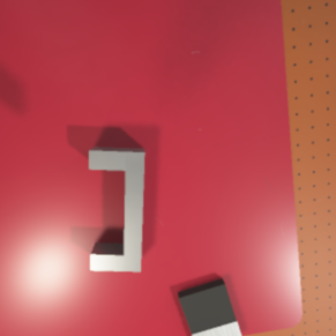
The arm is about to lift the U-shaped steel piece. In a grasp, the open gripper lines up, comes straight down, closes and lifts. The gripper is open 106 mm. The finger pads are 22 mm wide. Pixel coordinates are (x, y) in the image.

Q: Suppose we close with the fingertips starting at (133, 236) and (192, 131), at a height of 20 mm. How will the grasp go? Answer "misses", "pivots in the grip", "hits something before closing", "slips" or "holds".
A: hits something before closing
